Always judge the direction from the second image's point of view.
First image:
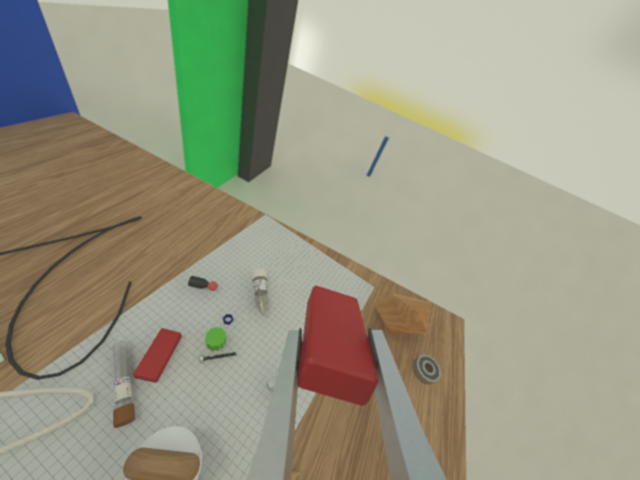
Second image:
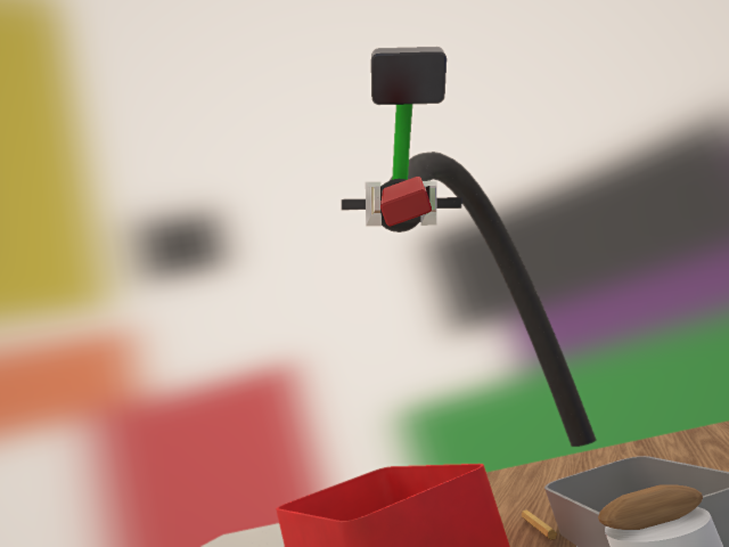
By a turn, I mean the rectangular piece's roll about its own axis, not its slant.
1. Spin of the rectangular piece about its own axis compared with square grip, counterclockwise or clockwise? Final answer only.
Counterclockwise

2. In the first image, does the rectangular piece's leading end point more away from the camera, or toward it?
Away

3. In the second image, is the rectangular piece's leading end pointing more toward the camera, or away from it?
Toward

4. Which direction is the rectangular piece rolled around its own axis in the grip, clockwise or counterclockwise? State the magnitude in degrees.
Counterclockwise, 19 degrees
